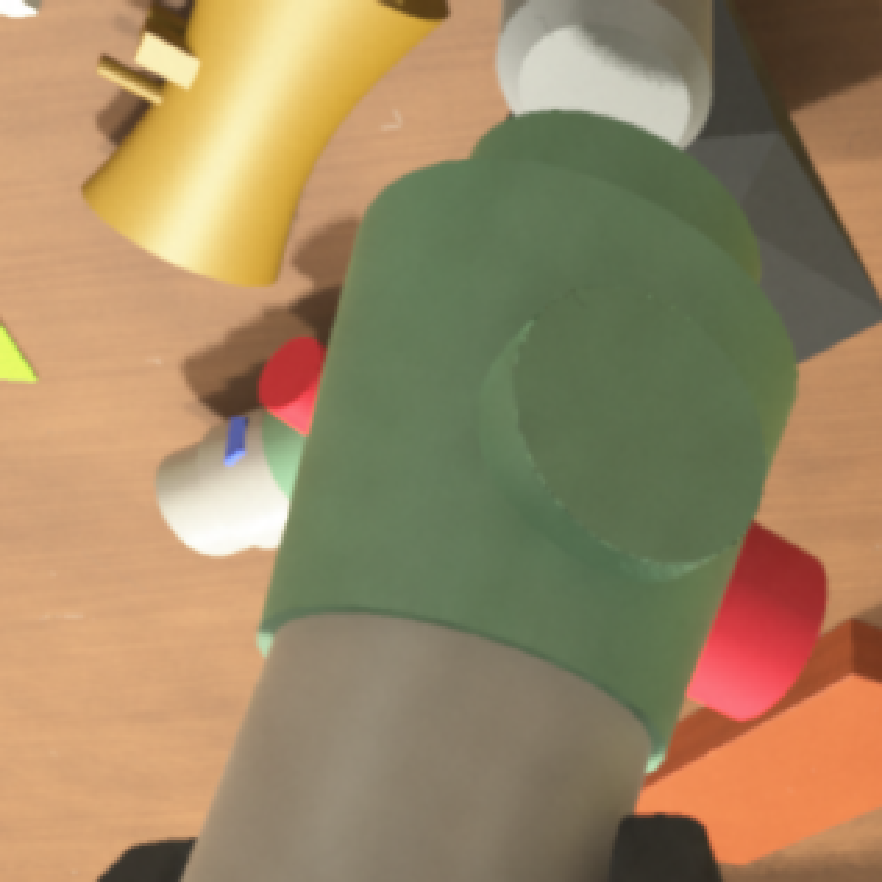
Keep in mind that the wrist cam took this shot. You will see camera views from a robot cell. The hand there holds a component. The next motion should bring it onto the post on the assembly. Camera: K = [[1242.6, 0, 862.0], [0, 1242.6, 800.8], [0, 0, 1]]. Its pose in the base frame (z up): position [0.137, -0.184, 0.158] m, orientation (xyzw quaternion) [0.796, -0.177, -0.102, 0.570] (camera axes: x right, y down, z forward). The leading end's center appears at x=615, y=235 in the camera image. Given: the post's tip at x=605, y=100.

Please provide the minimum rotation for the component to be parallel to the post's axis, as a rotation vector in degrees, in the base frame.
[5, 11, 0]
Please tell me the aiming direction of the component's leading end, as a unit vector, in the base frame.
[0.20, -0.09, -0.98]
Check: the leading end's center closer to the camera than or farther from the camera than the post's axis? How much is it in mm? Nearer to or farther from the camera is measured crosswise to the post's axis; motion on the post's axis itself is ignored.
1.2 mm closer
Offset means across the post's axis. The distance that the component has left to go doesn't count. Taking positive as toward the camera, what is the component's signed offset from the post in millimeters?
+1.2 mm
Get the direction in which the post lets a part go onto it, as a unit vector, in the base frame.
[0.00, 0.00, -1.00]
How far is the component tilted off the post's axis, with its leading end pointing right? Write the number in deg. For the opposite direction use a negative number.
+12
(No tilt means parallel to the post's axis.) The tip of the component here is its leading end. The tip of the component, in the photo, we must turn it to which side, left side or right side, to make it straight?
left
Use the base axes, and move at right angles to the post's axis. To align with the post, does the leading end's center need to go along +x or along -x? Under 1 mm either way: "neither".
-x
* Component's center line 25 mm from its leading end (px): x=538, y=481
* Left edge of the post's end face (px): x=519, y=87
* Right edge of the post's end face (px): x=689, y=113
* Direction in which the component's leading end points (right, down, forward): [0.18, -0.93, 0.33]
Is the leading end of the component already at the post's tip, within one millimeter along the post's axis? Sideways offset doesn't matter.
No
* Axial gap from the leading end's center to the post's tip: 16.4 mm
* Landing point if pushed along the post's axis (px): x=620, y=91
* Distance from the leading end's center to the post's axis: 1.8 mm
